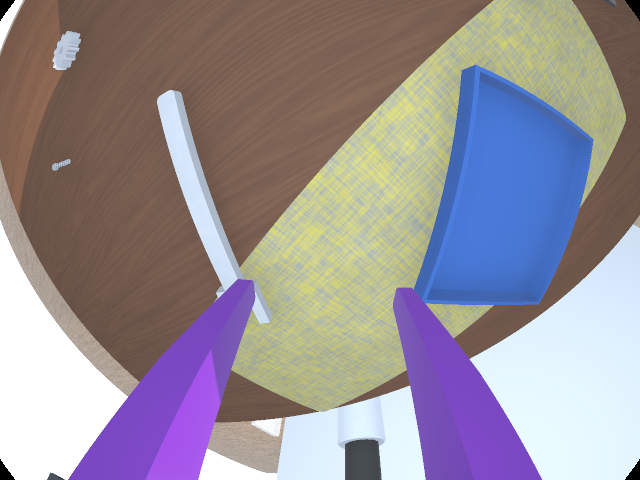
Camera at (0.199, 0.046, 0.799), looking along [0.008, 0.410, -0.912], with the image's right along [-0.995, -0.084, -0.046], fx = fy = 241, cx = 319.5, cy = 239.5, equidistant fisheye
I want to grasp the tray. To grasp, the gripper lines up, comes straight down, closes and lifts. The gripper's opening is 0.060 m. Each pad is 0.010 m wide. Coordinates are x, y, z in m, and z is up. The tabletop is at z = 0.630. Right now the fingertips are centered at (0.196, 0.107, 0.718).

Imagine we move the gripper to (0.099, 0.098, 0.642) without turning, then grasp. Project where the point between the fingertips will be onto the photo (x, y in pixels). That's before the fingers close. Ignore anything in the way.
(454, 229)

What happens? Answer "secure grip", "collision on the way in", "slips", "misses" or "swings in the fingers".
secure grip

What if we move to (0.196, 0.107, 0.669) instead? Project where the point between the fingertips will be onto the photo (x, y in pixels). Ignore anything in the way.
(326, 243)

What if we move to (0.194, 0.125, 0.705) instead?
(325, 306)

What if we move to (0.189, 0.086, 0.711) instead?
(345, 242)

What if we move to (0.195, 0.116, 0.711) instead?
(324, 299)

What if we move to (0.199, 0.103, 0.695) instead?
(320, 257)

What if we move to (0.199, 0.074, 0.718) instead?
(323, 218)

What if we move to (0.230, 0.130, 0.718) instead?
(248, 323)

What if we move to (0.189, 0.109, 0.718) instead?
(340, 299)
